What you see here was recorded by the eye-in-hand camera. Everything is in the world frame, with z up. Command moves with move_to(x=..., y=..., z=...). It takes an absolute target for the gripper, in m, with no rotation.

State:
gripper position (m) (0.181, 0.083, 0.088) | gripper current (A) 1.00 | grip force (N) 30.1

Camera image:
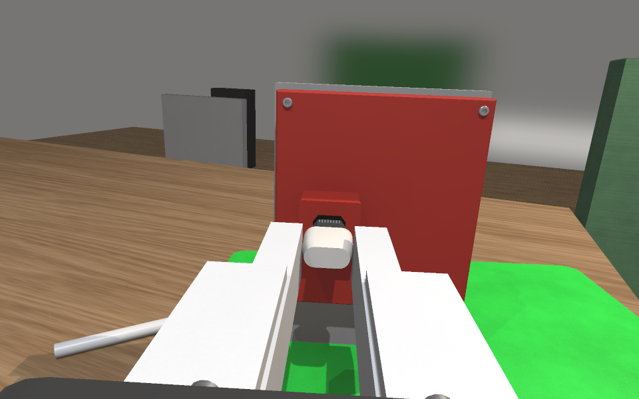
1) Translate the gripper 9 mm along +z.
move_to(x=0.181, y=0.083, z=0.097)
